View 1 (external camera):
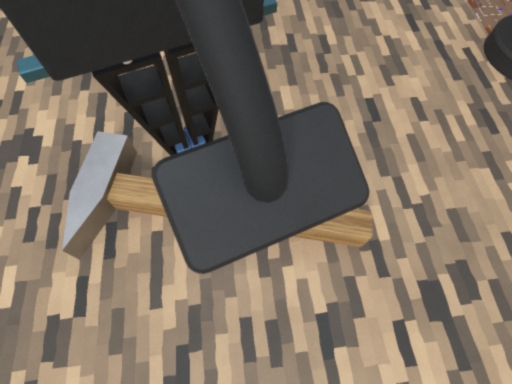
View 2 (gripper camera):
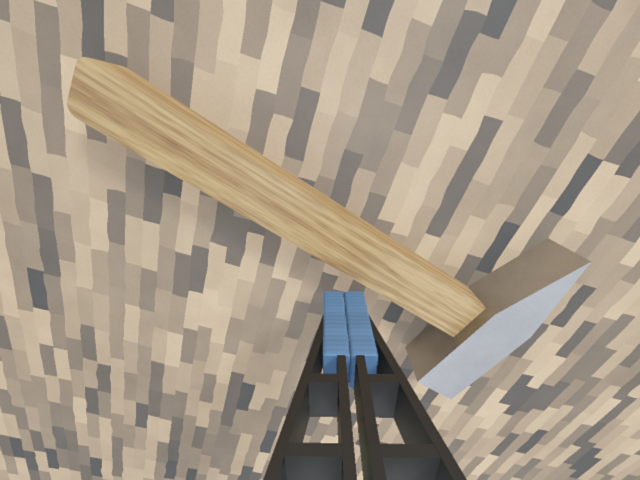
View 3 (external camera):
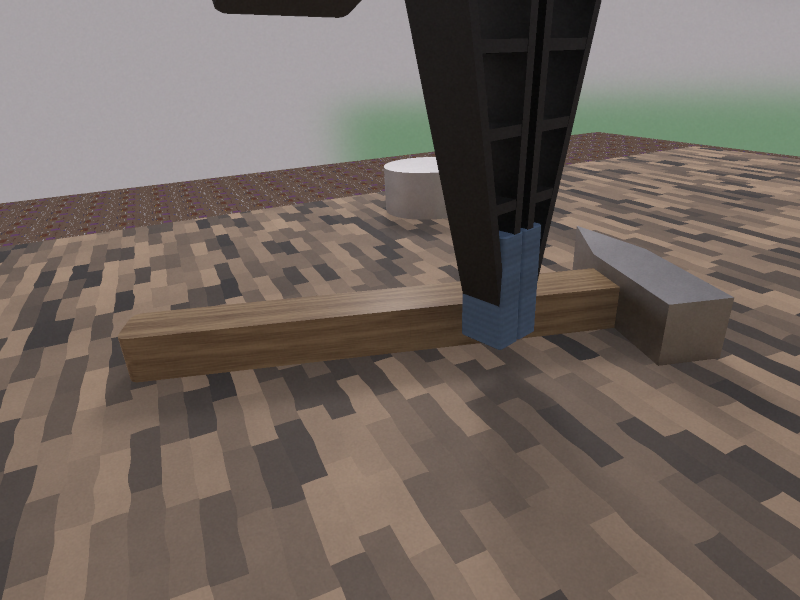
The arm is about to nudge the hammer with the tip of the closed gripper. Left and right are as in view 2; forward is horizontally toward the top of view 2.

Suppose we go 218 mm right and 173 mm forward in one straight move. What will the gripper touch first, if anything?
The hammer
